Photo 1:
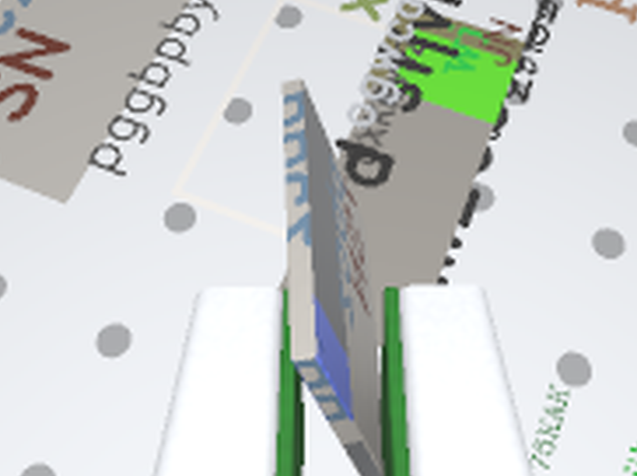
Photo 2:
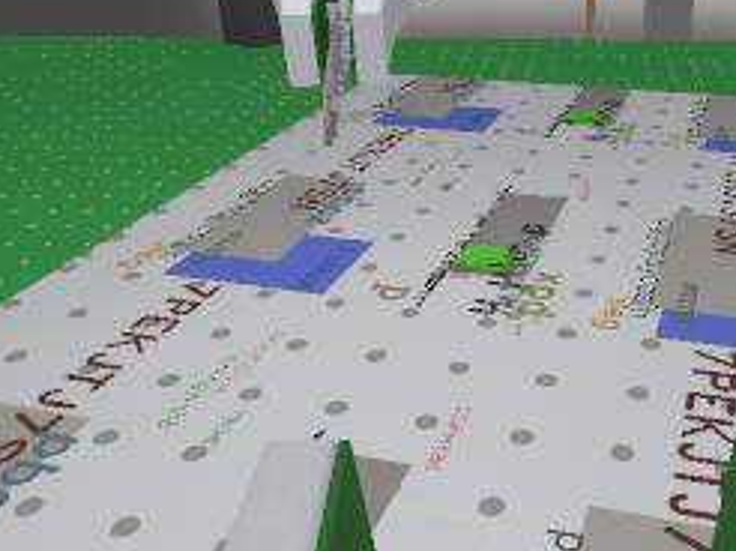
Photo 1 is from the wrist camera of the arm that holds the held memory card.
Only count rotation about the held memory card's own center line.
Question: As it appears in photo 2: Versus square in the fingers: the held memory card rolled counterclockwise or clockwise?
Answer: clockwise
